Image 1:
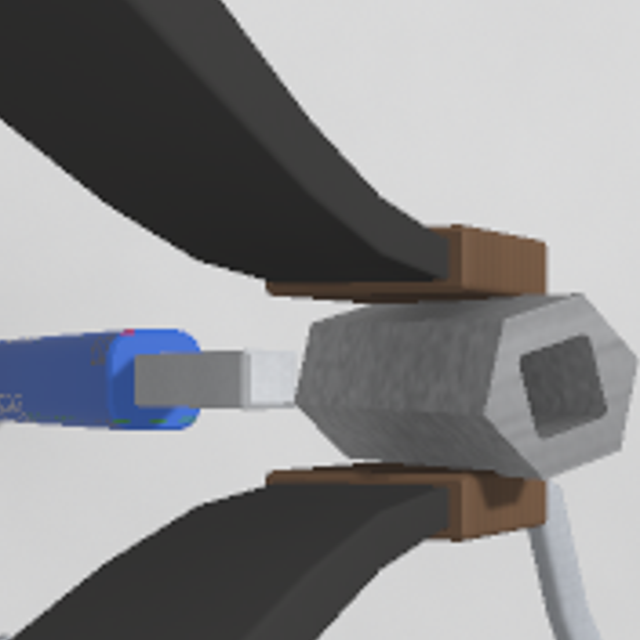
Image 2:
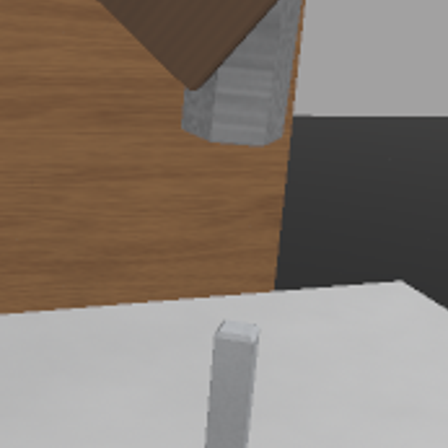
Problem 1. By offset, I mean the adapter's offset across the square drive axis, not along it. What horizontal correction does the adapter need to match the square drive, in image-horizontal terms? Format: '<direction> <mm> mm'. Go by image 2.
right 3.4 mm
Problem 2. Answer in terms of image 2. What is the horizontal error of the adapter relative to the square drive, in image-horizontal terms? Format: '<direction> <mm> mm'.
left 3.4 mm
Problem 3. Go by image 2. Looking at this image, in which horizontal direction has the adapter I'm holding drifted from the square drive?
To the left.
